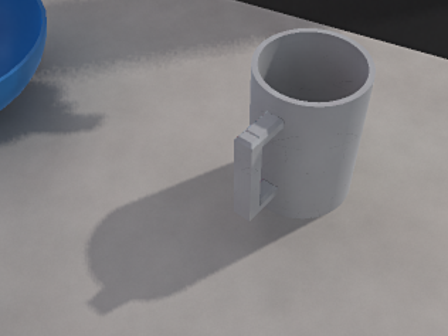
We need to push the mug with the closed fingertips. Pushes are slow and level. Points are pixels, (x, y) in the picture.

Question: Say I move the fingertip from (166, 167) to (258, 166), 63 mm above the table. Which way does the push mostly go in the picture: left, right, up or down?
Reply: right

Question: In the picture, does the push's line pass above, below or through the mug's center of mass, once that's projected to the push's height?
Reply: Below it

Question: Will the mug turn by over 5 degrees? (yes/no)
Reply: yes
